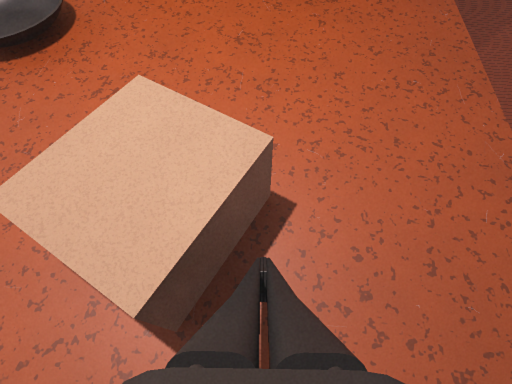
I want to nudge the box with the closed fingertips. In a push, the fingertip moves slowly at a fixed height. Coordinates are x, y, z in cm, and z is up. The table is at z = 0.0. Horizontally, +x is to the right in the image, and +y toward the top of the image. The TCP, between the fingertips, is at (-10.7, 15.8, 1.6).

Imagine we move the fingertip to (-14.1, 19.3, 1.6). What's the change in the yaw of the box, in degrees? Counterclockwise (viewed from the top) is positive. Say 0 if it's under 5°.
10

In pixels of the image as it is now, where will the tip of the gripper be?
(211, 218)

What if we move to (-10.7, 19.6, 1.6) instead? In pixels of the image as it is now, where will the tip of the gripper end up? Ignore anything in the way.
(262, 213)
